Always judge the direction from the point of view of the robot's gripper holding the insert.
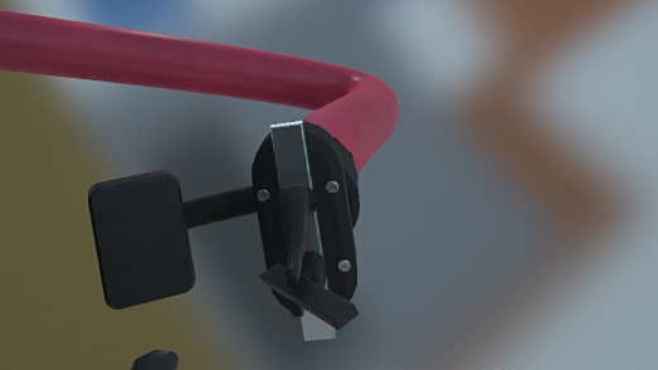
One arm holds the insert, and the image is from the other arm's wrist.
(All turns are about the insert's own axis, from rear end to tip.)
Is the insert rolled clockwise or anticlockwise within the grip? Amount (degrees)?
16.5° clockwise
